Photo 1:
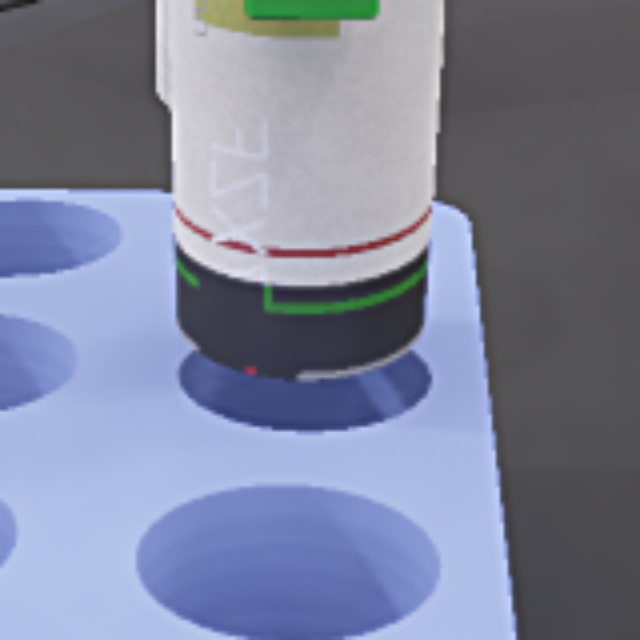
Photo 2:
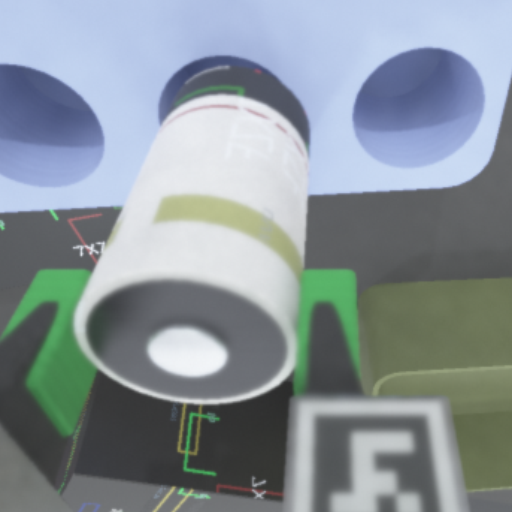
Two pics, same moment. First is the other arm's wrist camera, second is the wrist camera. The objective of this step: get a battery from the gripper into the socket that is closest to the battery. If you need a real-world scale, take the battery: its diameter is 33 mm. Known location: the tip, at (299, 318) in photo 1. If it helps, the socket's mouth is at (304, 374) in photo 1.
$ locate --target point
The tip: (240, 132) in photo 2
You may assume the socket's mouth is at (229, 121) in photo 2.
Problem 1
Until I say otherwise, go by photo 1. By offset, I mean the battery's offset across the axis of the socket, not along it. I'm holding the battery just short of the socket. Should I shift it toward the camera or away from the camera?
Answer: I should shift it toward the camera.
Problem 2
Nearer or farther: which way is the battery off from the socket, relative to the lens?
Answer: Farther
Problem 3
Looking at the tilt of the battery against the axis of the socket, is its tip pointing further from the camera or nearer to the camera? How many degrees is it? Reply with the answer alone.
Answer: Further, 5 deg
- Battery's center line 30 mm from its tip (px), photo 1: (304, 106)
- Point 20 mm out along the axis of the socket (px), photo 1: (307, 232)
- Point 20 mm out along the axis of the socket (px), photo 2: (224, 168)
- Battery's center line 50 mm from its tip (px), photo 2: (202, 292)
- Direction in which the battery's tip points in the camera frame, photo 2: [0.00, -0.67, 0.74]
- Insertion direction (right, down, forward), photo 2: [-0.09, -0.67, 0.74]
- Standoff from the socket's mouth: 7 mm
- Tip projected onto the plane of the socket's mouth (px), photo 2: (241, 118)
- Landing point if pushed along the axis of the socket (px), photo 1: (298, 363)
